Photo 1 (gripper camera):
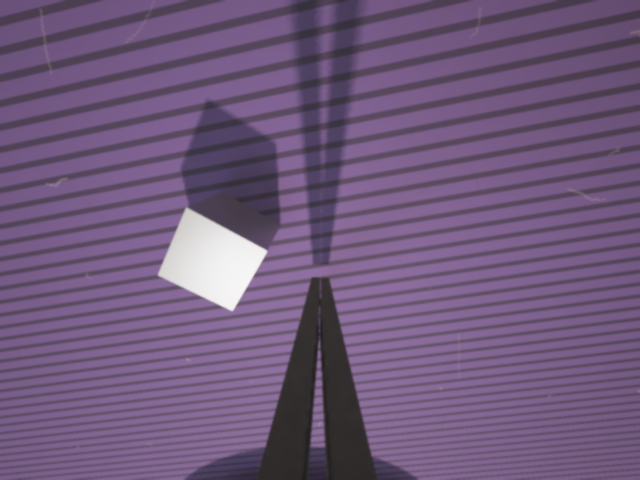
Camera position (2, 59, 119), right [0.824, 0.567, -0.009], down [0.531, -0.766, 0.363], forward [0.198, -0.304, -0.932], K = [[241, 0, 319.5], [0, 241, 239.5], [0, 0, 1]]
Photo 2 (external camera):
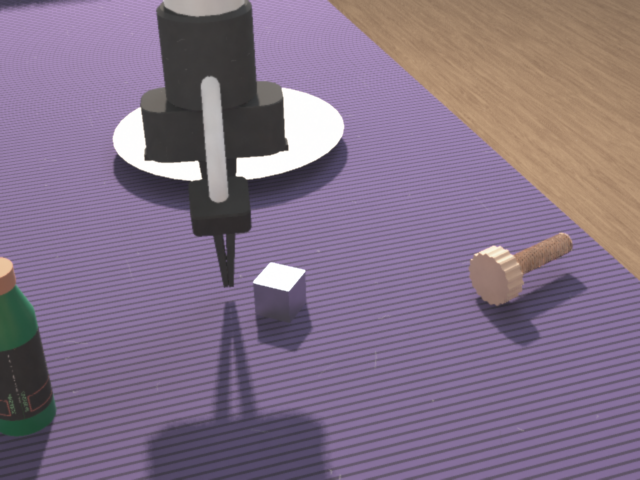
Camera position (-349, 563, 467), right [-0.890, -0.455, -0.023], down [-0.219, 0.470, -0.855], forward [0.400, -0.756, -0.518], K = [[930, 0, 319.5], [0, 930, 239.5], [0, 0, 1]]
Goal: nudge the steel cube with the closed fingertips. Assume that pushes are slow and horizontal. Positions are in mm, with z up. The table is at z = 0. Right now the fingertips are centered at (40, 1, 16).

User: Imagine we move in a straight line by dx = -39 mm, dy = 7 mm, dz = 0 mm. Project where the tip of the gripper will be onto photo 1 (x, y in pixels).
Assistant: (259, 242)

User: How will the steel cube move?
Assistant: It slides, and turns counterclockwise by about 30° (seen from above).

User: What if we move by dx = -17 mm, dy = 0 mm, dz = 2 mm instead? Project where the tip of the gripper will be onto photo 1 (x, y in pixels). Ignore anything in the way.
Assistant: (290, 279)

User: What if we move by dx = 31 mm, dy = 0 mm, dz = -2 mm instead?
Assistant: (367, 320)
